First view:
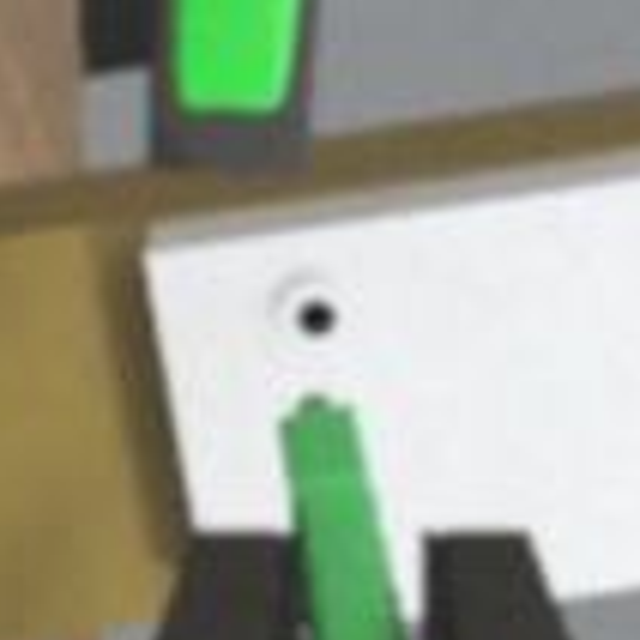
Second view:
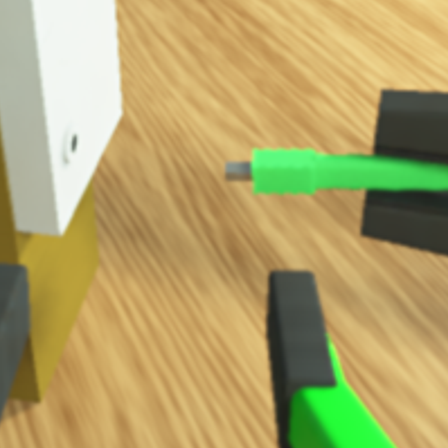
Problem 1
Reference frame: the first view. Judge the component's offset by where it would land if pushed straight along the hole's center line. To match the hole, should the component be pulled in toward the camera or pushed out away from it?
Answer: Pushed out
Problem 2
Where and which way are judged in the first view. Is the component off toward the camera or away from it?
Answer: toward
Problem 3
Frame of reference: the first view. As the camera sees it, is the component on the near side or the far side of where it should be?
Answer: the near side
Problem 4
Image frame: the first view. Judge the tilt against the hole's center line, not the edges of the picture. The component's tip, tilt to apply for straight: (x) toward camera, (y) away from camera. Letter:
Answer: y
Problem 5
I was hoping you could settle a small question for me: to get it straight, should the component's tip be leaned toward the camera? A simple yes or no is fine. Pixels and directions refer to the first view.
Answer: No
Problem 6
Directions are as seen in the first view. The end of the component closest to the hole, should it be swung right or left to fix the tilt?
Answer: It should be swung right.
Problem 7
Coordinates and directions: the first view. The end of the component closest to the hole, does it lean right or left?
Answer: It leans left.
